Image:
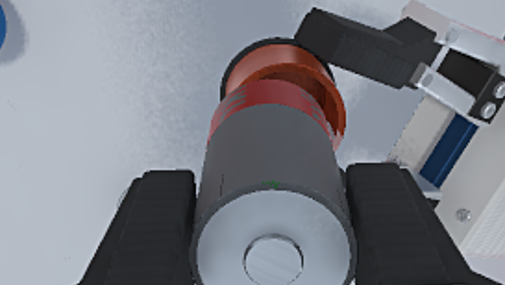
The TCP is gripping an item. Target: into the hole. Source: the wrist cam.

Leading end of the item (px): (268, 135)
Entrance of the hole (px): (286, 122)
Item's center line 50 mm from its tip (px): (273, 258)
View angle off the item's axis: 22 deg
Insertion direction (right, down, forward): [-0.04, -0.32, 0.95]
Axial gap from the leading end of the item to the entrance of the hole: 23 mm
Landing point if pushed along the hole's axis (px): (262, 105)
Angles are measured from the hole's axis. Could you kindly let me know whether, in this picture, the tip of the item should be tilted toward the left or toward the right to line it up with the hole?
The tip should be tilted toward the left.
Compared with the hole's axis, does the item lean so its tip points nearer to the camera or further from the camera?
Nearer
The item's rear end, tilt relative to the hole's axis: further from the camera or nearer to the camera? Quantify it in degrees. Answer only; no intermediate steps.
Further, 3 deg
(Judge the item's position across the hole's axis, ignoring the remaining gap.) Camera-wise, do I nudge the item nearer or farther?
farther
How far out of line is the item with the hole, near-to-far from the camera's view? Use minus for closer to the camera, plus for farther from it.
-6 mm
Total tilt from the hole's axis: 5 deg
